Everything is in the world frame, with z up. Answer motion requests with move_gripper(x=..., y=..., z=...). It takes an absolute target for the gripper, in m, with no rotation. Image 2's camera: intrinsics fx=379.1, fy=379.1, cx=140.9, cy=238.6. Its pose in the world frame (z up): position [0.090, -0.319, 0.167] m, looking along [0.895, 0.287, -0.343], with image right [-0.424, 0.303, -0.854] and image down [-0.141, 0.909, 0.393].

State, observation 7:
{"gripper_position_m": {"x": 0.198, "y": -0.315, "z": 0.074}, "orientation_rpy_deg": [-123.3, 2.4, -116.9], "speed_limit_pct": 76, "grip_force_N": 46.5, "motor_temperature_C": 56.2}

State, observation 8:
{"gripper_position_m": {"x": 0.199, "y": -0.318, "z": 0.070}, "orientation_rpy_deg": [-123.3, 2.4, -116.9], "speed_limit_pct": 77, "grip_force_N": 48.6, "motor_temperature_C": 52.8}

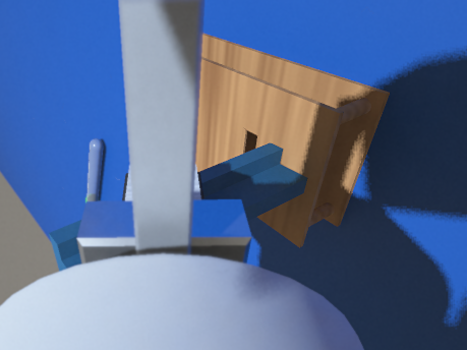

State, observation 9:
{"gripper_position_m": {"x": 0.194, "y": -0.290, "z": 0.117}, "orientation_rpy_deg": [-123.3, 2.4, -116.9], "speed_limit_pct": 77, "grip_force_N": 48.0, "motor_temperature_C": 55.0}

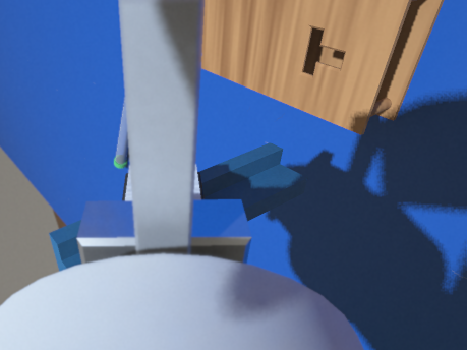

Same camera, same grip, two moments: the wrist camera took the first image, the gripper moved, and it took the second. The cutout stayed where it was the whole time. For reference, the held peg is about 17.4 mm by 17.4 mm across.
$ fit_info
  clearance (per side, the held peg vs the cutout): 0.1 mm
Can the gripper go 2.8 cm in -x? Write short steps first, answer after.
Now at {"x": 0.194, "y": -0.290, "z": 0.117}
Move by {"x": -0.028, "y": 0.000, "z": 0.000}
x: 0.194 - 0.028 = 0.166
y: -0.290 + 0.000 = -0.290
z: 0.117 + 0.000 = 0.117
Final answer: move_gripper(x=0.166, y=-0.290, z=0.117)
